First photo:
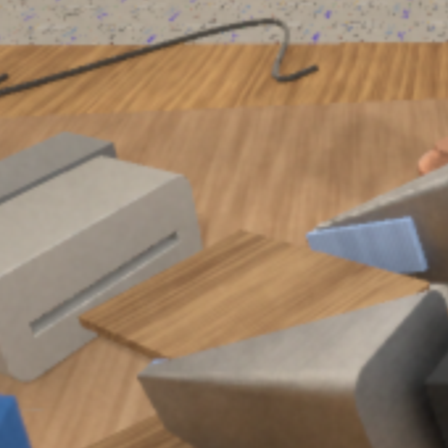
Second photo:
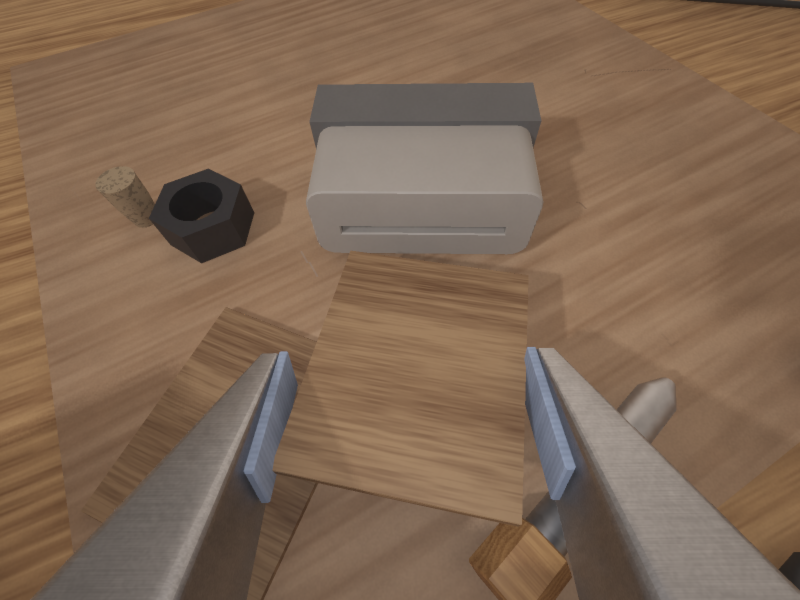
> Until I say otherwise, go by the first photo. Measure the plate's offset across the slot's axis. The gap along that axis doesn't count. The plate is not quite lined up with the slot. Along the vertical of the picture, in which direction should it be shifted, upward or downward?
Downward
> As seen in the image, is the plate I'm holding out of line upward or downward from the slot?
upward
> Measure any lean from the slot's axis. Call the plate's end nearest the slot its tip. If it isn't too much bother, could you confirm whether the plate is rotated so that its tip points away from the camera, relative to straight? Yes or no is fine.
Yes
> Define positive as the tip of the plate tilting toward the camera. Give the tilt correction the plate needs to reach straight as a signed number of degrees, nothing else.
11
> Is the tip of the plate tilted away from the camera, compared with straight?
Yes
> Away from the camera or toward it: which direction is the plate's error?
Away from the camera.
